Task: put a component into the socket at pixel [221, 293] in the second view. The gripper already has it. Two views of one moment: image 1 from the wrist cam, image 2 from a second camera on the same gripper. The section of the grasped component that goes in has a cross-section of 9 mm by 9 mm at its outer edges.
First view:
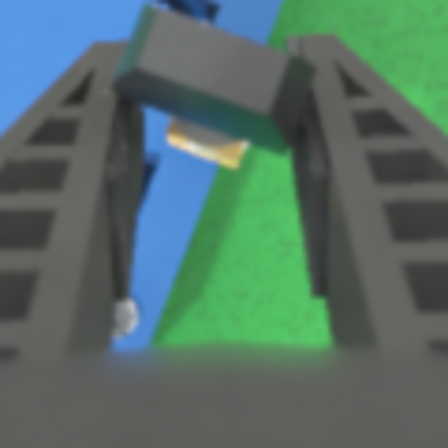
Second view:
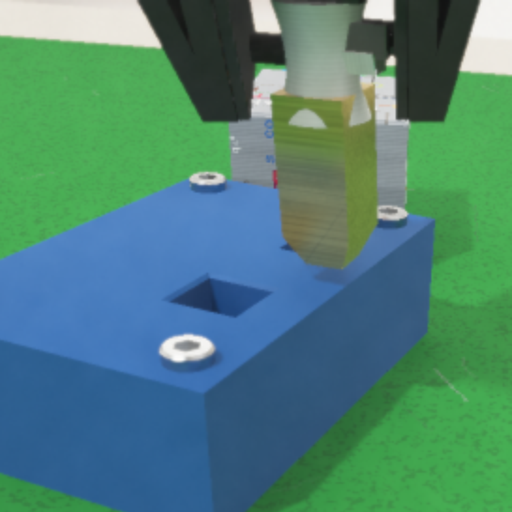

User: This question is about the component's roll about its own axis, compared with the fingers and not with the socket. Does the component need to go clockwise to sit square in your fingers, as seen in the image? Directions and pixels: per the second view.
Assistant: No

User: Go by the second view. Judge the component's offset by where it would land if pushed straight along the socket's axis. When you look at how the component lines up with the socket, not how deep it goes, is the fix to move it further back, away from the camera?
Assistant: No

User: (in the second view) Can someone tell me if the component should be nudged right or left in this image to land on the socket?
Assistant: It should be nudged left.

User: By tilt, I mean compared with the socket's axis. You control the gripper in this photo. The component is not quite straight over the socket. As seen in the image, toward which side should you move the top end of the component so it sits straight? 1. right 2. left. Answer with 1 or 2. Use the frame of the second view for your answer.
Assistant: 1
